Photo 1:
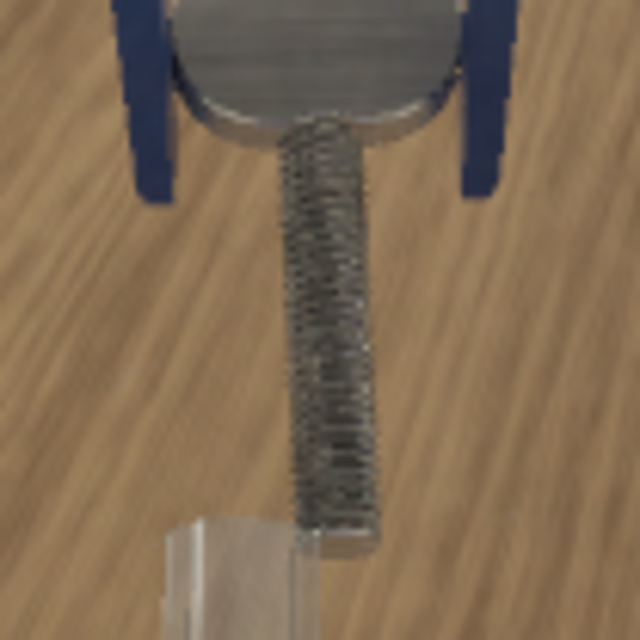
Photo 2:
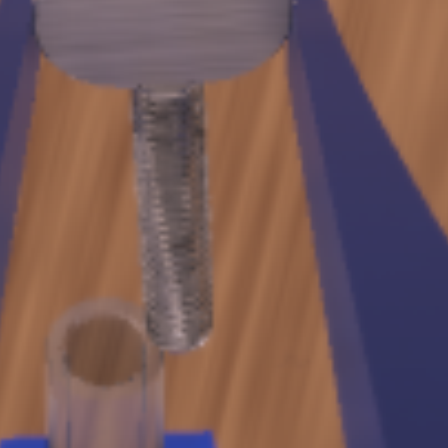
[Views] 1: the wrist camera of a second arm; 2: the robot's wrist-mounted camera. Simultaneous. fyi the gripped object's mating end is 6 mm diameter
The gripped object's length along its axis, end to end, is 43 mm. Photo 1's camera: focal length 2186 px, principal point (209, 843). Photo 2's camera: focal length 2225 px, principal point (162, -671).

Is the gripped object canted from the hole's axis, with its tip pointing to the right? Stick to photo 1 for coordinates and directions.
Yes
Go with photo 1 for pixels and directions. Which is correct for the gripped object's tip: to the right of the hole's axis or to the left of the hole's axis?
Right
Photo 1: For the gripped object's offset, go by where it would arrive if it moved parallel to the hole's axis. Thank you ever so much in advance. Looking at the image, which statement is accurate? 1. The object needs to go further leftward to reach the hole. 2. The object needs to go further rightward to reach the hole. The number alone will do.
1
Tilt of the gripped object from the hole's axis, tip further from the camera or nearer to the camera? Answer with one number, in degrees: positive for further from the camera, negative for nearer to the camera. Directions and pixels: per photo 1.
-0.2
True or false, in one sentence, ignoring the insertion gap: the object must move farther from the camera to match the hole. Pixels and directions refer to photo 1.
False, it must not move farther from the camera.
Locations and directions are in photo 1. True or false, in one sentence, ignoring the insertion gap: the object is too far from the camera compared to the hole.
True, it is too far from the camera.
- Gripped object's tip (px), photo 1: (338, 547)
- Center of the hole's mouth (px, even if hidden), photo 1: (243, 542)
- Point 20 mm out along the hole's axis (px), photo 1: (248, 252)
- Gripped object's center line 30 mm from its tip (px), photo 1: (320, 124)
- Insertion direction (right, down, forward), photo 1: [-0.02, 0.99, -0.17]
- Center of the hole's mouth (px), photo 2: (105, 347)
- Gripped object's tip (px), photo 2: (179, 324)
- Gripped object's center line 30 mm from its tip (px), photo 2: (165, 62)
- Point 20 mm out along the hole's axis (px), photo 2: (106, 177)
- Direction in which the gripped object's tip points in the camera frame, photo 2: [0.04, 0.89, 0.46]
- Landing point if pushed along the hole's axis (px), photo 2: (179, 326)
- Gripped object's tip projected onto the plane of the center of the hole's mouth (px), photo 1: (338, 552)
